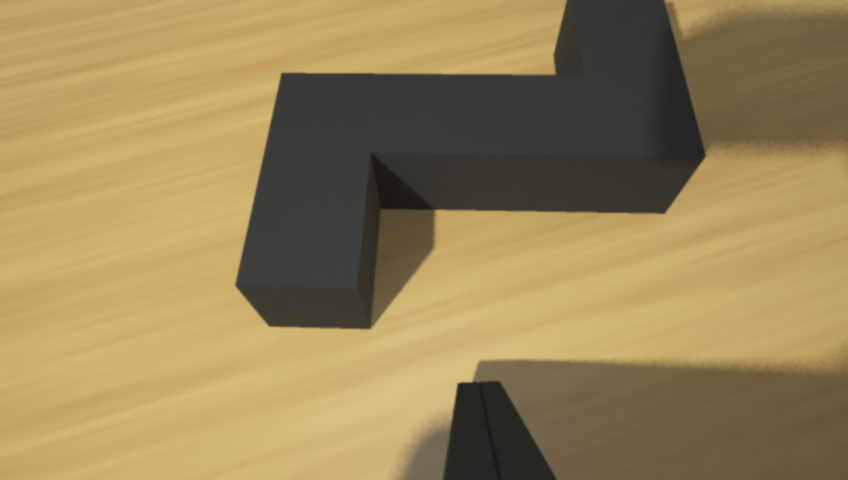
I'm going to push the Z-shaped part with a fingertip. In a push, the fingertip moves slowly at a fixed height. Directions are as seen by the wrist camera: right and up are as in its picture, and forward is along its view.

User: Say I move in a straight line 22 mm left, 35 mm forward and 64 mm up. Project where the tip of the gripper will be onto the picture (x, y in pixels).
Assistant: [389, 137]

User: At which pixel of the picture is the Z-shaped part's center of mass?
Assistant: [477, 144]

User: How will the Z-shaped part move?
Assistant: It slides, and turns clockwise by about 20° (seen from above).
